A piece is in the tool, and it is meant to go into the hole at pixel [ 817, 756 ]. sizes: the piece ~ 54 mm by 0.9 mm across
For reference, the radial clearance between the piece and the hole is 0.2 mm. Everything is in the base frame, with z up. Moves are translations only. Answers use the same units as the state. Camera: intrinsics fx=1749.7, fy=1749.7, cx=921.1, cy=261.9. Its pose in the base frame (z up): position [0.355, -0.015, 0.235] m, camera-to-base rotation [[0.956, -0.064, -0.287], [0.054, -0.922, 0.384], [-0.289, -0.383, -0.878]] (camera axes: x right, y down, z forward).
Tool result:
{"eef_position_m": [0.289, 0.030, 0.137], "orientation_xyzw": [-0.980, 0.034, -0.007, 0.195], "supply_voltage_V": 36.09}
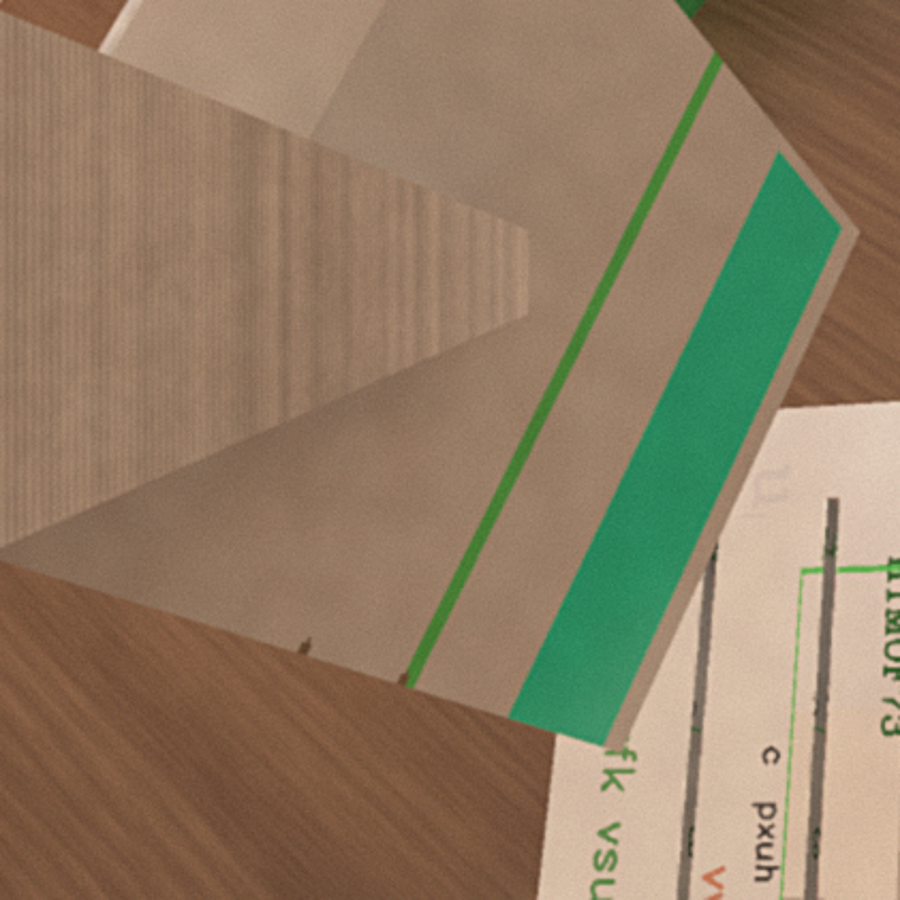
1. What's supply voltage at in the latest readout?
36.09 V
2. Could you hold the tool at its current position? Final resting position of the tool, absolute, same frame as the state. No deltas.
[0.289, 0.030, 0.137]
